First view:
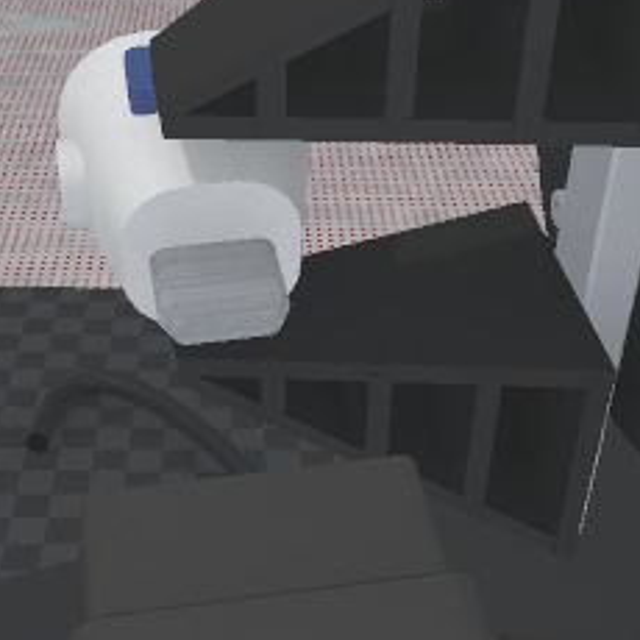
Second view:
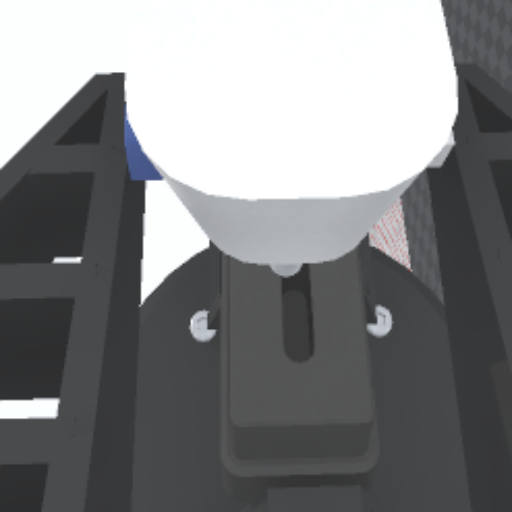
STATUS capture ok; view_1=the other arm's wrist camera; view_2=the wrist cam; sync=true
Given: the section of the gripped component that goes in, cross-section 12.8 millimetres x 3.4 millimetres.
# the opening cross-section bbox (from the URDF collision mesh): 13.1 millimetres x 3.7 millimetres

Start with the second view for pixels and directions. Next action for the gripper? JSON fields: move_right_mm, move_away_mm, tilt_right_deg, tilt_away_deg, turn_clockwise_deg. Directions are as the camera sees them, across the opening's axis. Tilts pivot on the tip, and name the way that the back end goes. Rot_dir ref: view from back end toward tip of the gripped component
{"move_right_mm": 2.0, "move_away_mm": 1.6, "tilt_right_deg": 0, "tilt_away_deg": 0, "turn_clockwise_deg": 0}
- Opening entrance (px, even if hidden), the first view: (250, 539)
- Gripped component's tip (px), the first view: (227, 329)
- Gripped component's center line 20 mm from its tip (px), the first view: (201, 204)
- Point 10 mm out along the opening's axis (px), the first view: (233, 449)
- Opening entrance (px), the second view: (297, 305)
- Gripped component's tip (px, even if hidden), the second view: (283, 227)
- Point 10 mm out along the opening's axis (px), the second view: (299, 268)
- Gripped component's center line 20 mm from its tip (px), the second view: (286, 125)
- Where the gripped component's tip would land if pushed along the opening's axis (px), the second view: (280, 317)
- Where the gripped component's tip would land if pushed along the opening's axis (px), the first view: (266, 520)
